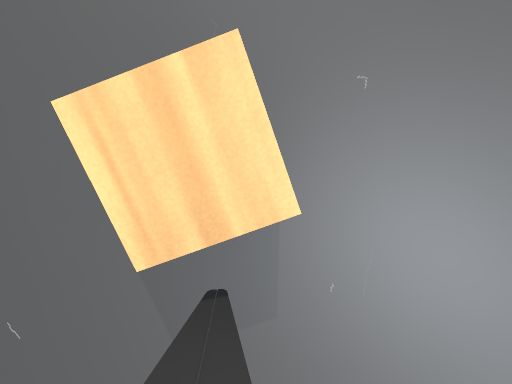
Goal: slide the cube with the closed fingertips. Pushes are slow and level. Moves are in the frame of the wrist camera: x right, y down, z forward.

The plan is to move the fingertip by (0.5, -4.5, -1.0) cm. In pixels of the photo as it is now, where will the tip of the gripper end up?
(232, 133)

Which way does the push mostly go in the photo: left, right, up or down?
up

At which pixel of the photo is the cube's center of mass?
(197, 151)

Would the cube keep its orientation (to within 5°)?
No
